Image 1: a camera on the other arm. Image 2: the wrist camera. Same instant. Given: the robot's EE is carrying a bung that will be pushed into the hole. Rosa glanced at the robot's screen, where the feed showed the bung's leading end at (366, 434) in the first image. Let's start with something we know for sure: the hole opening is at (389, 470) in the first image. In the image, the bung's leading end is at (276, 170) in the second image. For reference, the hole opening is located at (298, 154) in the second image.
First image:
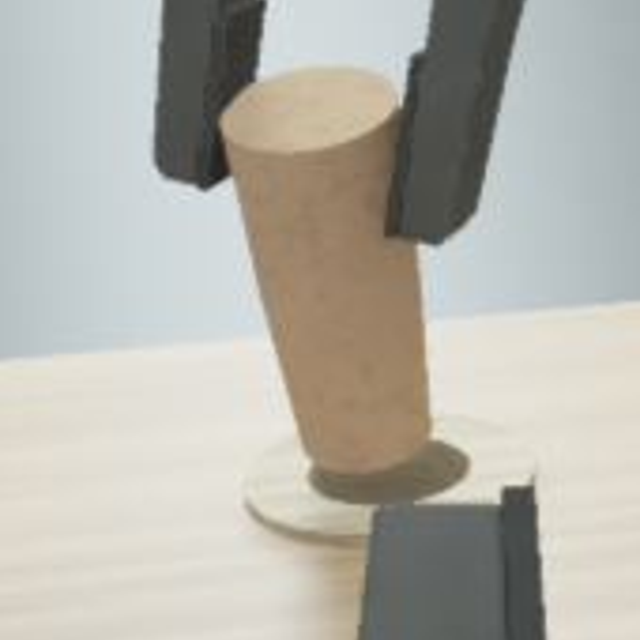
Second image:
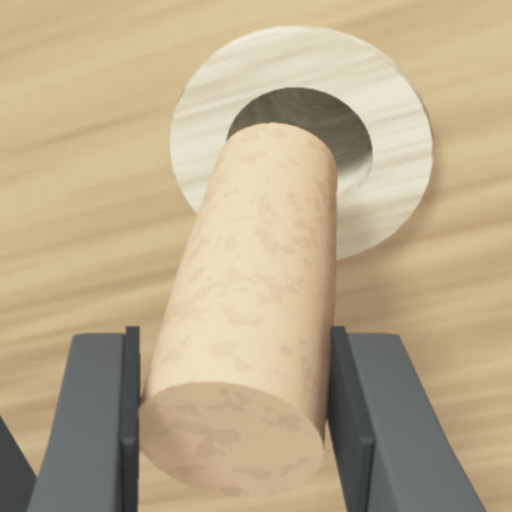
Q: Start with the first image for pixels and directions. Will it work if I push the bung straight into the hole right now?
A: No. Tilt the bung's tail end 4° right and 10° away from the camera, pivoting on its leading end. Move the bung 2 mm right. Then slide it straight in.
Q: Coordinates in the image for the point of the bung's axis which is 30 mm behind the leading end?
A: (310, 115)
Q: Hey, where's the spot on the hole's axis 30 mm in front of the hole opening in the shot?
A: (356, 125)
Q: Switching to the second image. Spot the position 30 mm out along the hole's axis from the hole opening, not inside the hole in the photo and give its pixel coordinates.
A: (254, 351)
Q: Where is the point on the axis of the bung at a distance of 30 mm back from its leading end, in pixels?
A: (228, 434)
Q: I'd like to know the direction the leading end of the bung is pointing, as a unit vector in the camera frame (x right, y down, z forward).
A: [0.19, -0.70, 0.69]
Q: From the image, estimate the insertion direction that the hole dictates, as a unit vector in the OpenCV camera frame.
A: [0.20, -0.55, 0.81]
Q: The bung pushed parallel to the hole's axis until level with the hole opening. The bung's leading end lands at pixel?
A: (280, 154)
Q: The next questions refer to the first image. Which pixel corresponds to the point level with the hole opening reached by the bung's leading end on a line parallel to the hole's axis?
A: (370, 469)
